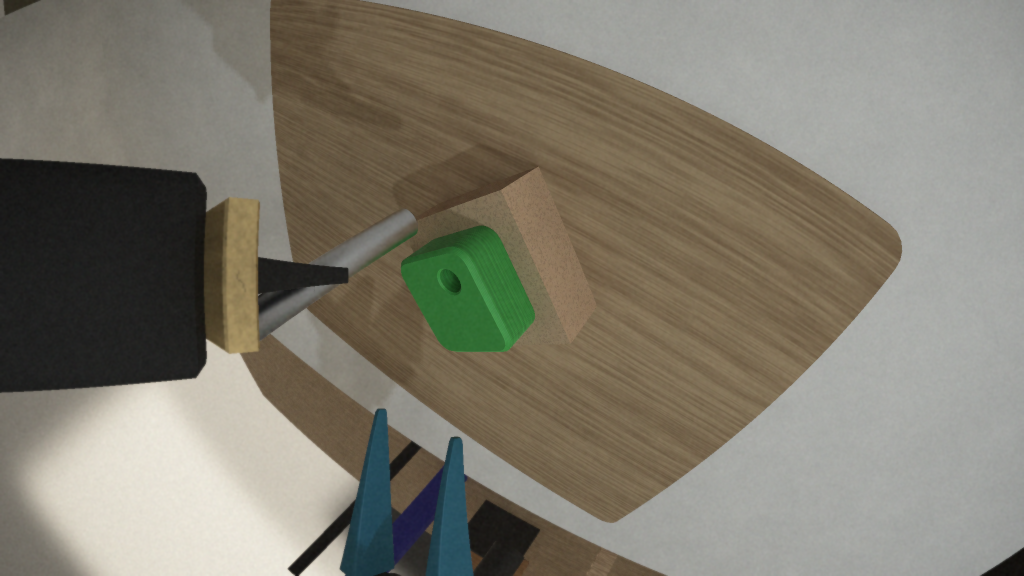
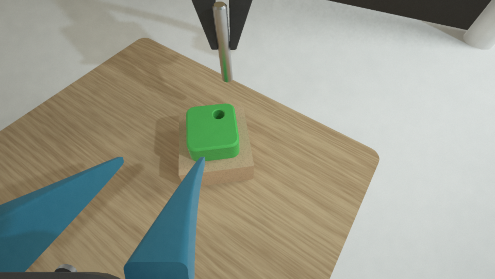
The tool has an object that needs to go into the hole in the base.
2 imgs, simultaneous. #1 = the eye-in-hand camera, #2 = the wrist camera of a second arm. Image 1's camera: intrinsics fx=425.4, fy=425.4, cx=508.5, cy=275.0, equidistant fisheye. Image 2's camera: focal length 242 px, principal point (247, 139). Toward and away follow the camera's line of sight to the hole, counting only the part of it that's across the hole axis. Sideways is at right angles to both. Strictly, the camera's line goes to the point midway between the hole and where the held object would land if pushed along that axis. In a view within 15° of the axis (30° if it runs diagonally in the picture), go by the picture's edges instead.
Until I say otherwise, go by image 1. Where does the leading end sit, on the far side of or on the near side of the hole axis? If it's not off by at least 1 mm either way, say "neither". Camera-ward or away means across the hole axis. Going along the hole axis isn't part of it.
near side
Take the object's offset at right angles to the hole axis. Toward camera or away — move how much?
19.5 mm away from the camera.
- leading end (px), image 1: (409, 220)
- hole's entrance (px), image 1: (449, 282)
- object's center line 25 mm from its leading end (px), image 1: (356, 253)
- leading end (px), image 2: (227, 79)
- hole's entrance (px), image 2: (218, 113)
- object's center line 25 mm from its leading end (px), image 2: (225, 58)
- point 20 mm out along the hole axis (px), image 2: (216, 99)
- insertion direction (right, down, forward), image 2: [-0.01, 0.54, 0.84]
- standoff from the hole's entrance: 13.3 mm
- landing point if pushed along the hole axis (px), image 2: (228, 89)
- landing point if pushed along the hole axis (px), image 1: (433, 206)
